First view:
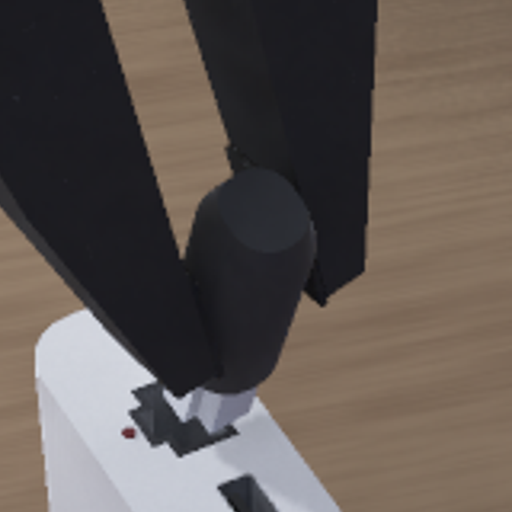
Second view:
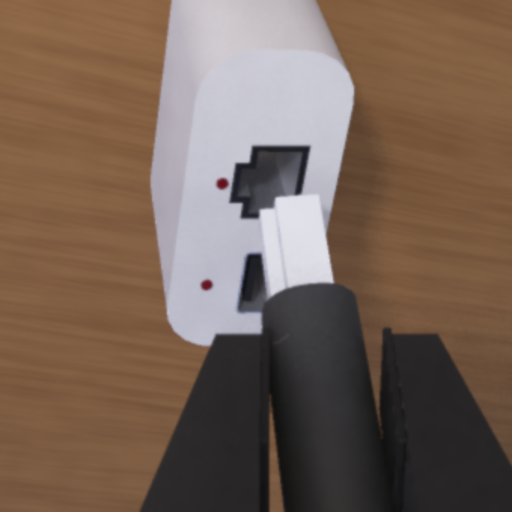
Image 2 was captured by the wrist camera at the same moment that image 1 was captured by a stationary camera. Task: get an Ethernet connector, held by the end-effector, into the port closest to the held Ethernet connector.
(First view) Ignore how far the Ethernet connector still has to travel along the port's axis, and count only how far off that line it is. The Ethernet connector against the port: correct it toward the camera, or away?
away

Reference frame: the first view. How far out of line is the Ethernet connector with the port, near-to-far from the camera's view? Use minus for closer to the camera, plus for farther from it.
-0.9 mm

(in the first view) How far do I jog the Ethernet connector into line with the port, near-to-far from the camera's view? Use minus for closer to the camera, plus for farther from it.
+0.9 mm

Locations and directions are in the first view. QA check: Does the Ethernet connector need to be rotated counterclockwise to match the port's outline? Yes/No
No

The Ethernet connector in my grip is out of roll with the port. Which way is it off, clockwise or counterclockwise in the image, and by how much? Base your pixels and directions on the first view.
Counterclockwise, by 8°.

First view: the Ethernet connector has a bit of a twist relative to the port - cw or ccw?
ccw

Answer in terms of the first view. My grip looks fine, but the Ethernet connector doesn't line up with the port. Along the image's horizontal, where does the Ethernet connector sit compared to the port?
To the right of it.

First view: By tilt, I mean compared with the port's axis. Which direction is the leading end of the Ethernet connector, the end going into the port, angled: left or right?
left

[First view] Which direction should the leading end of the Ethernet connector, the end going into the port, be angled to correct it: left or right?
right

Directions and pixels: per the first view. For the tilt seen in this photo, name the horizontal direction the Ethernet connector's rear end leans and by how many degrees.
Right, 9°

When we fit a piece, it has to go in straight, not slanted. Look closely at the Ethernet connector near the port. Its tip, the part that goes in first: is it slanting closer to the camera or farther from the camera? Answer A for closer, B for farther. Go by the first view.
B

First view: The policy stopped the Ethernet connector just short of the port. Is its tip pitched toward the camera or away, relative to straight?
Its tip is pitched away from the camera.
